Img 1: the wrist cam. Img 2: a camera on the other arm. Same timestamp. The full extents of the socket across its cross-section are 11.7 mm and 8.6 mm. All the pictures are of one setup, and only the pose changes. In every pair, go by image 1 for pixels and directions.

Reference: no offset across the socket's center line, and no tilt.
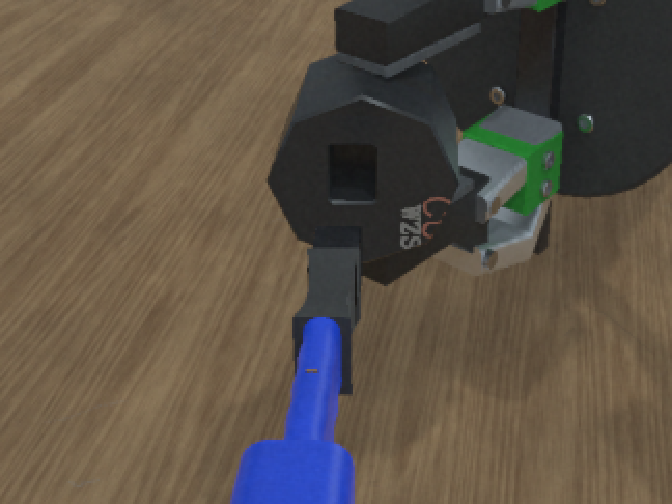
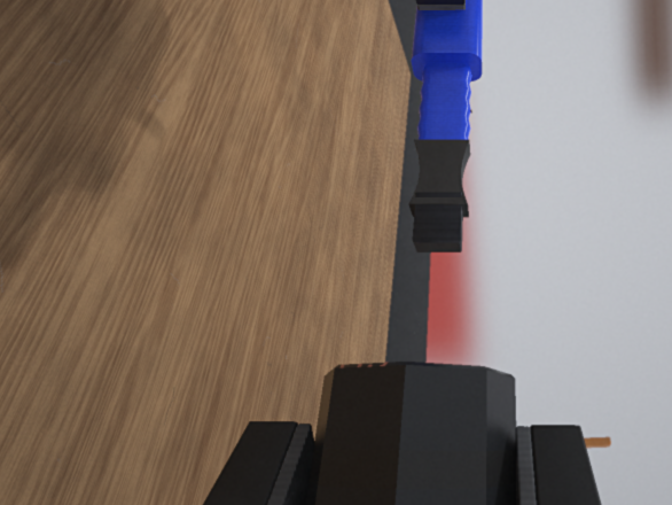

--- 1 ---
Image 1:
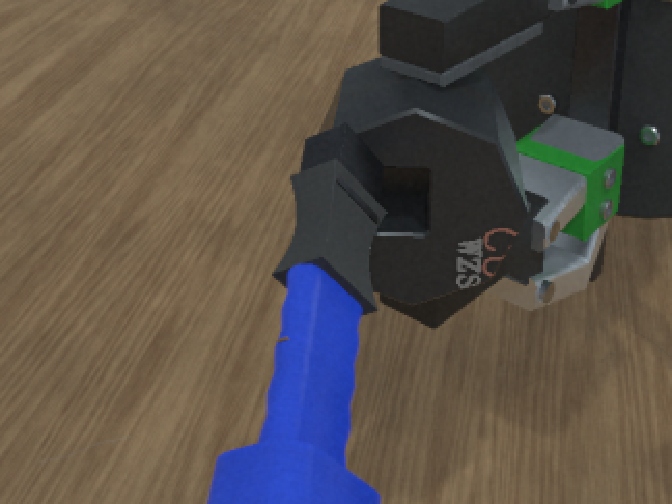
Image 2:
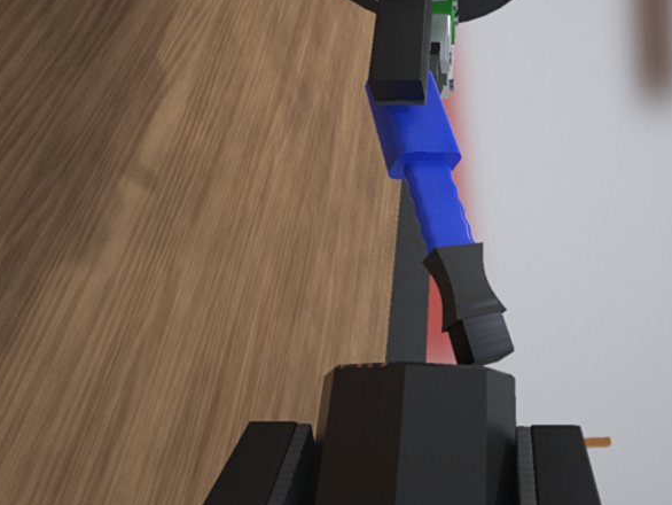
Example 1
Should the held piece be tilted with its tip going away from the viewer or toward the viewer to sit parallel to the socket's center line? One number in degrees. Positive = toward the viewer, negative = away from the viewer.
-19.0
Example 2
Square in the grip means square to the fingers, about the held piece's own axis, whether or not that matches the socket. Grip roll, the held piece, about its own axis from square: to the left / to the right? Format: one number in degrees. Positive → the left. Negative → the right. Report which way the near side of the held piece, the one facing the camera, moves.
30.9
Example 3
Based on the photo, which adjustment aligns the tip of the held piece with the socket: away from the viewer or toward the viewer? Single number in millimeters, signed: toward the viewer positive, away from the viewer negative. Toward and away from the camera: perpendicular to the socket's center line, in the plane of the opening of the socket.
-9.8
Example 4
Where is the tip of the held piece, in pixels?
(345, 150)
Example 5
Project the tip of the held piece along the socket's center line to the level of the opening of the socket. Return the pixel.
(347, 139)
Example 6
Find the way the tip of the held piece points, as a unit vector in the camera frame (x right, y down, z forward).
[0.03, -0.66, 0.75]
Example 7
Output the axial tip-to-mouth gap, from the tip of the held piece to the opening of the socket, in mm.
3.4

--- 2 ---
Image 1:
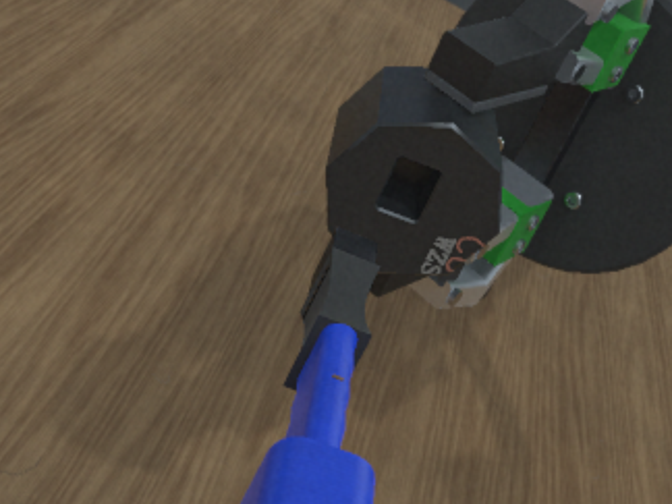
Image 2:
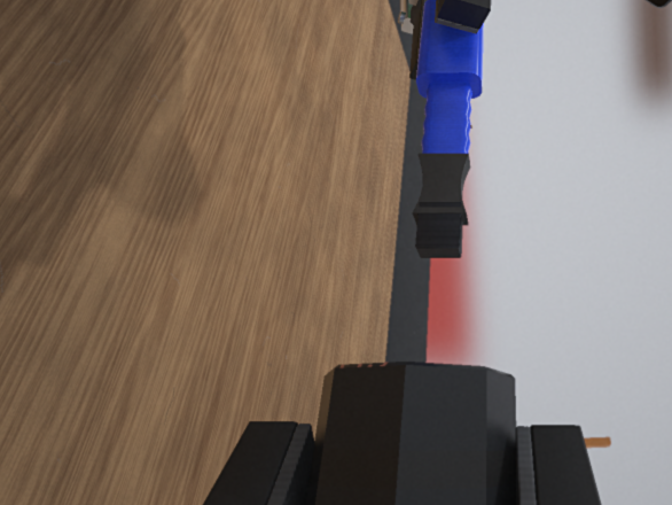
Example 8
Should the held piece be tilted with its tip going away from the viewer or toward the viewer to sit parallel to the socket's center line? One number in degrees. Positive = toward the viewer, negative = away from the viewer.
0.9
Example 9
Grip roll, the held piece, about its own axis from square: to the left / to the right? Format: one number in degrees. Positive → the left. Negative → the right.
-24.1
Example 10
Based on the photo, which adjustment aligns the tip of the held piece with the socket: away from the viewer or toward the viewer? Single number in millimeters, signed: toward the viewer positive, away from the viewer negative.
-2.4
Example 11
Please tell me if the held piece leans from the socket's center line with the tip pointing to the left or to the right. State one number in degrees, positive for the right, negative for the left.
0.8
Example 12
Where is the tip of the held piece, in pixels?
(345, 258)
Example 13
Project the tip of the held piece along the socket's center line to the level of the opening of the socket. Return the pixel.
(357, 175)
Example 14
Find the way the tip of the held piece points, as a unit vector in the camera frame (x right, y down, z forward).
[0.01, -0.37, 0.93]
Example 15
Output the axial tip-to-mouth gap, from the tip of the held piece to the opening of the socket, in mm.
27.1

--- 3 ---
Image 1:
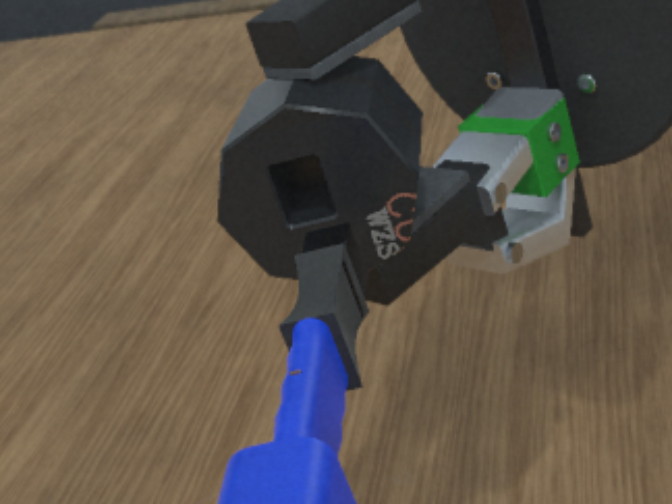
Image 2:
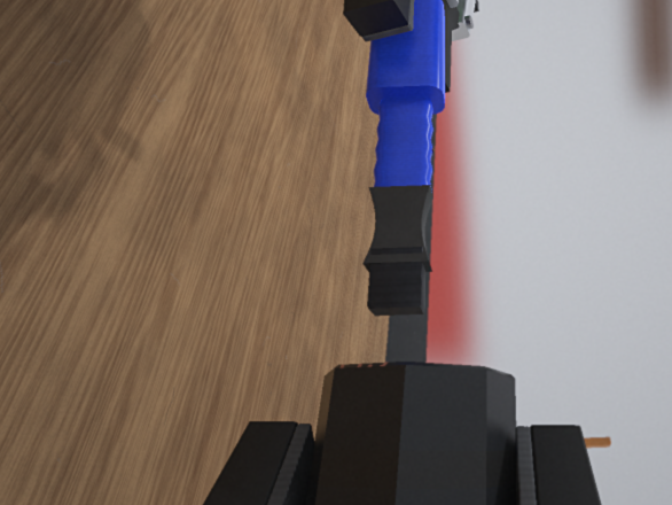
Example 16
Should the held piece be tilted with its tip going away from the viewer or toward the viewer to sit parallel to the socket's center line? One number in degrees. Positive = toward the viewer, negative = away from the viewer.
-2.1
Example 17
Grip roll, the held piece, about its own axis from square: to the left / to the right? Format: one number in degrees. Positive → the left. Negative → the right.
16.6
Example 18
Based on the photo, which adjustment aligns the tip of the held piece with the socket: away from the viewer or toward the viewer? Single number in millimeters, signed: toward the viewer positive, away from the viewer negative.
3.2
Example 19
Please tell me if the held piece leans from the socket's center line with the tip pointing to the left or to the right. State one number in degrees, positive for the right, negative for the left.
-1.5
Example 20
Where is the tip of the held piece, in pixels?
(337, 252)
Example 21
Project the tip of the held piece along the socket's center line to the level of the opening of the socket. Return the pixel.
(344, 219)
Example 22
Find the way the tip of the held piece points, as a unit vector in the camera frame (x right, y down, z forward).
[-0.01, -0.39, 0.92]
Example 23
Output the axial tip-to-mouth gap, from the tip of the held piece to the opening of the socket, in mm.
10.6

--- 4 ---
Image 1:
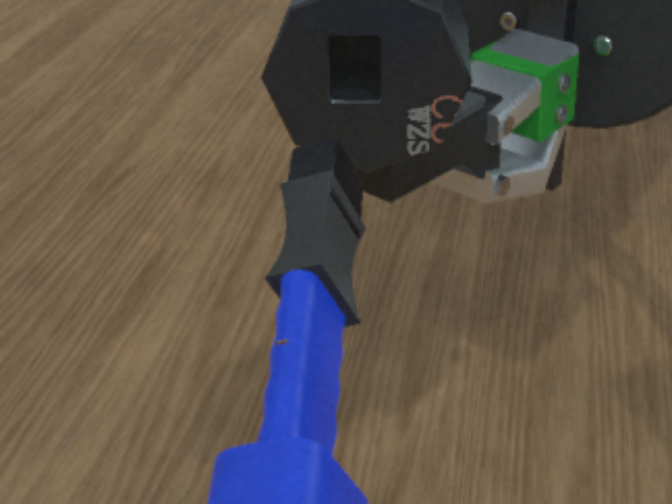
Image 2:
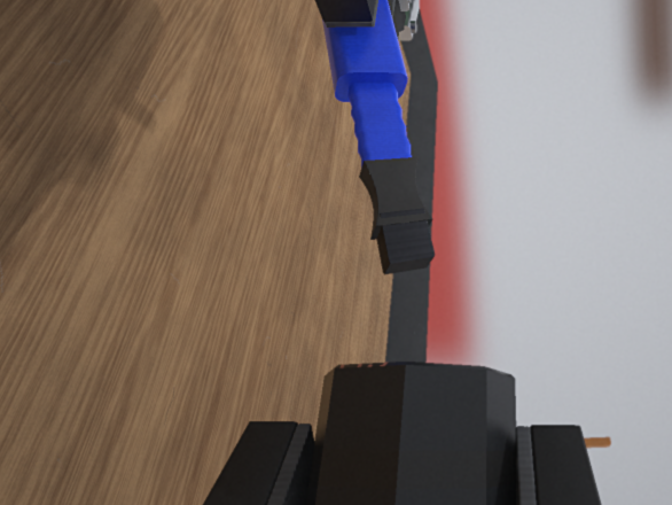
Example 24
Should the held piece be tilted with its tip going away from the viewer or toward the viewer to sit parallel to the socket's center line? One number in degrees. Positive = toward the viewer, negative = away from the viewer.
-15.7
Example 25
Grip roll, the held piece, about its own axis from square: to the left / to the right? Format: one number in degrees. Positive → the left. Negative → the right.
20.8
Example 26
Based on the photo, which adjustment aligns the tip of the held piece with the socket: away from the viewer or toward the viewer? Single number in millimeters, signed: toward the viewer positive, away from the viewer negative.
6.5
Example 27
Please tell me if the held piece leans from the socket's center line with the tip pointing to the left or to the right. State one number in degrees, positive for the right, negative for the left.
-4.0
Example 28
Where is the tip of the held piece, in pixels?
(328, 164)
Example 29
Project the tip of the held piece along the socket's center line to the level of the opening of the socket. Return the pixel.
(341, 103)
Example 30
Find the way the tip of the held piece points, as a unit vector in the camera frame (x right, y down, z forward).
[-0.01, -0.63, 0.78]
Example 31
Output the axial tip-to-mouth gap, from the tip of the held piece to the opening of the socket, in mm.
21.8

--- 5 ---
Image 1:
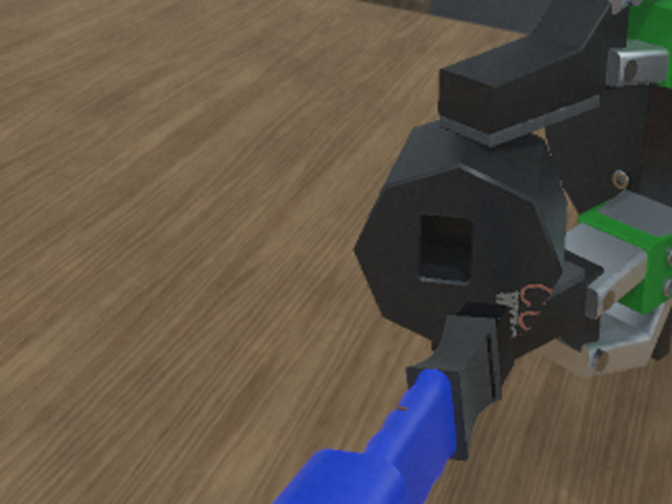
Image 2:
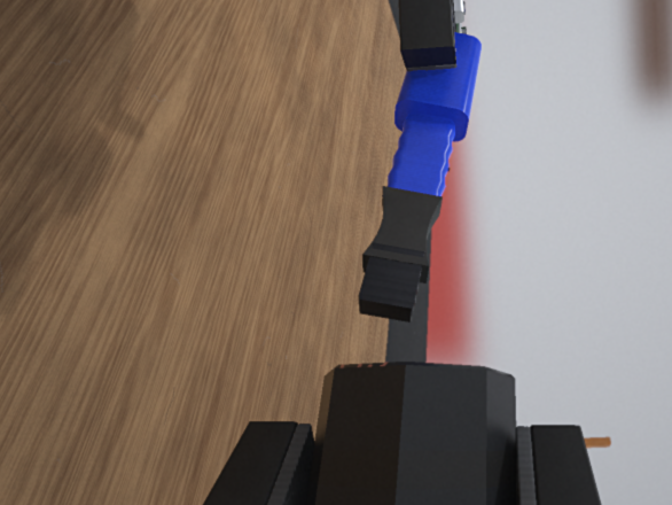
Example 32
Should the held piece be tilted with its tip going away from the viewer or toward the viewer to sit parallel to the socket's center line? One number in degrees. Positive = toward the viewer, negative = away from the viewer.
3.7
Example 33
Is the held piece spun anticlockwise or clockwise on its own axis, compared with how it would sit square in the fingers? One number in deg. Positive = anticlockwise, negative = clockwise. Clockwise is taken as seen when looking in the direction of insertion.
7.0
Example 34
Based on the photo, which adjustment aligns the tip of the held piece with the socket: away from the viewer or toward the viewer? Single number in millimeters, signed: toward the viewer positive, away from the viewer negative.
6.5
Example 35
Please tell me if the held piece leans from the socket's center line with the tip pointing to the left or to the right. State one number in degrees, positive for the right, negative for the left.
12.3
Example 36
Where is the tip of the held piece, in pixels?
(491, 332)
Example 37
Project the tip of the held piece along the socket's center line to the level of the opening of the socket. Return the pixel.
(497, 299)
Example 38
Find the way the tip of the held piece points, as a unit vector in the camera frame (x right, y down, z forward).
[0.35, -0.18, 0.92]
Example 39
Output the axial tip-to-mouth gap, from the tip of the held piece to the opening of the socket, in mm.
9.8
